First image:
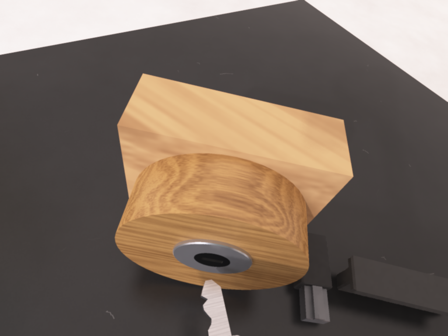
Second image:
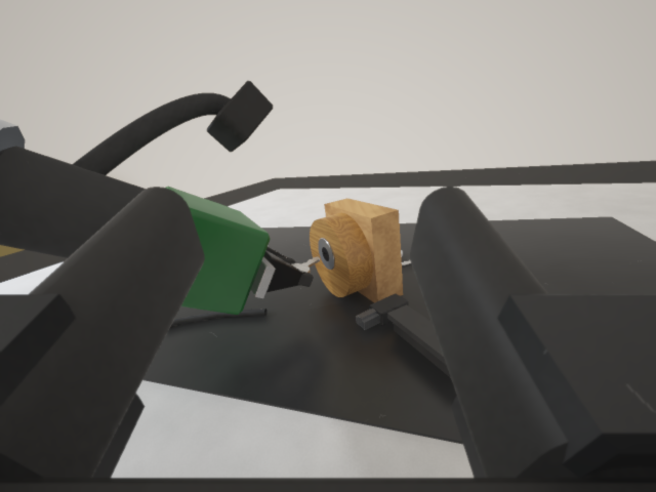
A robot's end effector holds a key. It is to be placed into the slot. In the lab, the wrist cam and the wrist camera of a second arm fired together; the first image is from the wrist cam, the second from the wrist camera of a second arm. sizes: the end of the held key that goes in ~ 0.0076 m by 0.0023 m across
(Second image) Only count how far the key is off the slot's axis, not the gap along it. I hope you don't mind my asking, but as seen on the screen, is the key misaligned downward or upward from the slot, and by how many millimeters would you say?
Downward, 1 mm
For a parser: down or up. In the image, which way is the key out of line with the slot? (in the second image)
down
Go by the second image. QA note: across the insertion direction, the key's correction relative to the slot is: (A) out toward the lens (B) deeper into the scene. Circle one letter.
A
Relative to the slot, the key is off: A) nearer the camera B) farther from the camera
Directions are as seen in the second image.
B
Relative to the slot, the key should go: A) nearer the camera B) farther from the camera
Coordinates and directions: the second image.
A
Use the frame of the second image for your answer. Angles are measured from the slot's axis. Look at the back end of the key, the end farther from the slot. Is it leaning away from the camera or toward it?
Toward it
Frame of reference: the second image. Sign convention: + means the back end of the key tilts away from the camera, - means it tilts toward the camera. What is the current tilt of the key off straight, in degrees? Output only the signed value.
-20
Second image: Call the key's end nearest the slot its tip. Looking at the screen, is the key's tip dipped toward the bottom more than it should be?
No
